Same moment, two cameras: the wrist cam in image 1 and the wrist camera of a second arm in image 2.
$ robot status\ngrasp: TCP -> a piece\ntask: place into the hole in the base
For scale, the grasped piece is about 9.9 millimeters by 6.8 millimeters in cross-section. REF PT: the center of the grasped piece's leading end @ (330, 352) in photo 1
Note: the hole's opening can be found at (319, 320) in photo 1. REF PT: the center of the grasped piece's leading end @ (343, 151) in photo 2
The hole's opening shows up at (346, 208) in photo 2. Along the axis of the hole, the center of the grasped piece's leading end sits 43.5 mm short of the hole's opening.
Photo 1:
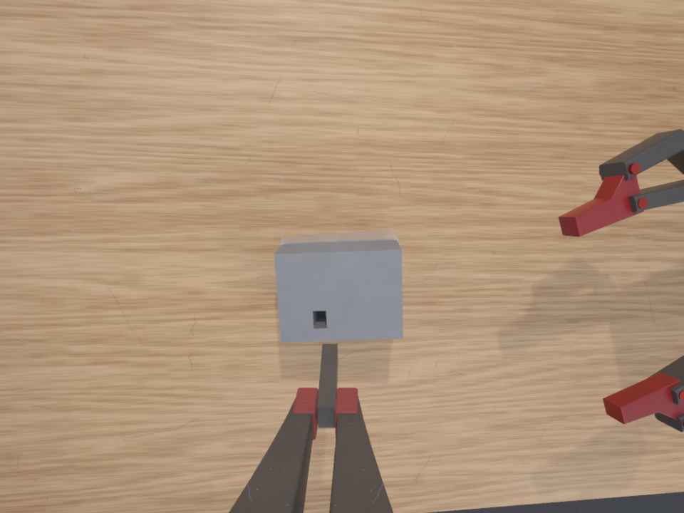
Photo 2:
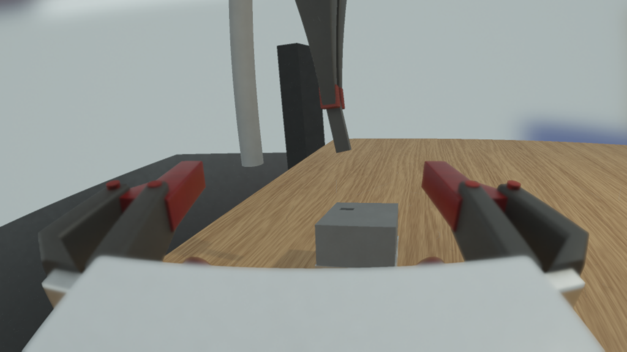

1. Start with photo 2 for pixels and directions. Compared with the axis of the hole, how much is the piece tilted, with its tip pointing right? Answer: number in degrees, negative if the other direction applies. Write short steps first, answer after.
Tip at (343, 151)
30 mm back along its center line: (334, 110)
If it were straight, that would be at (342, 109)
The difference has a component of 8.1 px left
At about 1.42 px/mm, that's 8.1 / 1.42 = 5.7 mm
Its tail end leans asin(5.7 / 30) = 11° that way, so its tip points right
So: 11

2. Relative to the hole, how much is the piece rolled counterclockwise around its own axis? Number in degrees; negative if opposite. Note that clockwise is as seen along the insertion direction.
-2

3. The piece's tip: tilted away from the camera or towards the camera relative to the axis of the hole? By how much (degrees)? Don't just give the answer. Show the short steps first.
If it were straight, the piece would be seen about 87° from end-on
It's seen about 88° from end-on
Its tail end leans 88 - 87 = 1° away from the camera, so its tip points towards the camera
So: towards, 1°

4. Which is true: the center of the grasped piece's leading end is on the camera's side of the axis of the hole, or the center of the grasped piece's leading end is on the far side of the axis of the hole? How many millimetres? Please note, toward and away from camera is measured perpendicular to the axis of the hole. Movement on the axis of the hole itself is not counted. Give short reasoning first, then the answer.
Photo 2: tip at (343, 151), hole at (346, 208)
Photo 1: tip at (330, 352), hole at (319, 320)
Let g be the gap along the axis, d the offset away from photo 2's camera, and s the offset to the right in photo 2
s ≈ -1.2 mm
In photo 2 it looks 40.5 mm out along the axis: 0.97 g + 0.23 d = 40.5
In photo 1 it looks 7.9 mm across the axis (right is positive): -0.91 d - 0.42 s = 7.9
Solving: g = 43.7 mm, d = -8.1 mm
So: camera's side, 8.1 mm

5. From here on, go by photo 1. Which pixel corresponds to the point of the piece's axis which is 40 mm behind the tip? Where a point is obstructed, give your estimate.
(326, 416)

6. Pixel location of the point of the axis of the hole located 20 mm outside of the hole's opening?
(316, 334)

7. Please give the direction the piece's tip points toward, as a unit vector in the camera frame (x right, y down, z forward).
[0.01, -0.40, 0.92]

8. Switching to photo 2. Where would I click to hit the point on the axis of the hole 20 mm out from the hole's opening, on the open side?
(346, 182)

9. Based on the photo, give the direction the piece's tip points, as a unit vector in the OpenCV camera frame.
[0.22, 0.97, 0.08]

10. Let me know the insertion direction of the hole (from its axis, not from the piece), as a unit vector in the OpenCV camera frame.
[0.04, 0.99, 0.13]

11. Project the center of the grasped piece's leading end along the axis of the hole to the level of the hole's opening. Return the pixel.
(345, 211)

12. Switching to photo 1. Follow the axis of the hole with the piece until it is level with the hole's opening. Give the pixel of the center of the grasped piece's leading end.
(334, 319)
